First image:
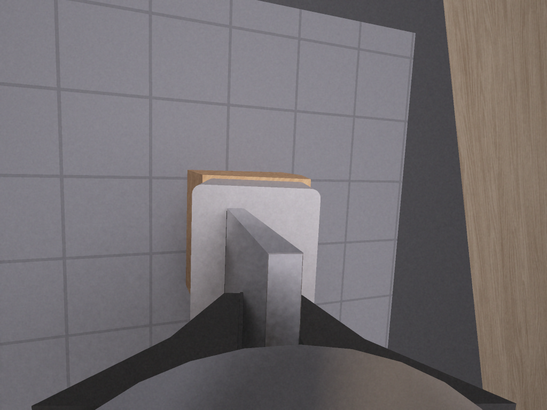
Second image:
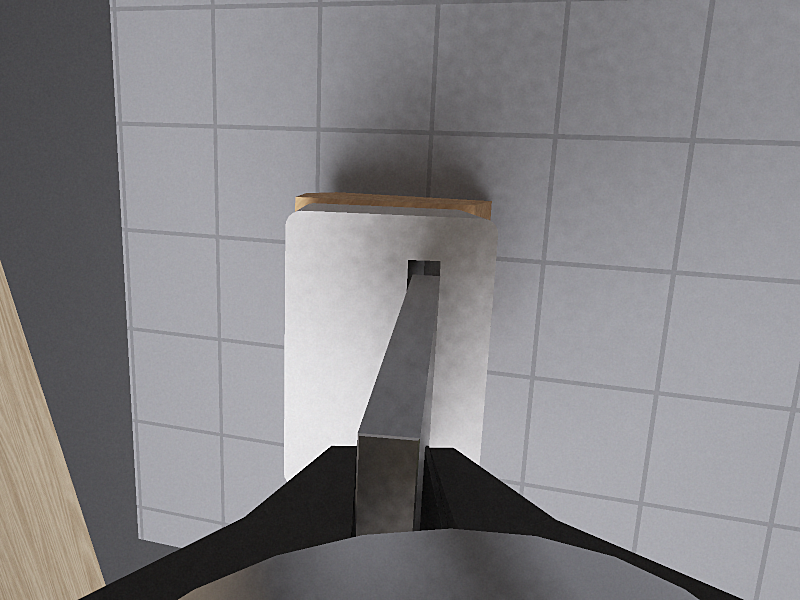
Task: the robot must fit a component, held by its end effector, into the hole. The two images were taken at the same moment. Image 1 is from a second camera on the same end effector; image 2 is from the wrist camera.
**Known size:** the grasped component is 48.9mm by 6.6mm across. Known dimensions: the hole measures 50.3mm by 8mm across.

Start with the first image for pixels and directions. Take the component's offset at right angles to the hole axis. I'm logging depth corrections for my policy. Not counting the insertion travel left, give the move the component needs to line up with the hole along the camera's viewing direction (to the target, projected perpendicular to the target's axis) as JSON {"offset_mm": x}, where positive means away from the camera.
{"offset_mm": 2}

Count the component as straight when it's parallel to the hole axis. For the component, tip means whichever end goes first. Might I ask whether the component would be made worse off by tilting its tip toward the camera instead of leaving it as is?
No

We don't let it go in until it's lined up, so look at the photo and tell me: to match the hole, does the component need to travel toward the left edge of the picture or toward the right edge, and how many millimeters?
Toward the right edge, 1 mm

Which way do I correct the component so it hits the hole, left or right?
right

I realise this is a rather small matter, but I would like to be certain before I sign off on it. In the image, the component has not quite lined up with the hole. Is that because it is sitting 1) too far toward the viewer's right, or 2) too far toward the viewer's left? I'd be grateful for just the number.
2

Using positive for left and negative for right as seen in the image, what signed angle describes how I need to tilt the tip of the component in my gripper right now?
-9°

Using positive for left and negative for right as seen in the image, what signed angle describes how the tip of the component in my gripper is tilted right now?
9°

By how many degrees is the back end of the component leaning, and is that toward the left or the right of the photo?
9°, toward the right.
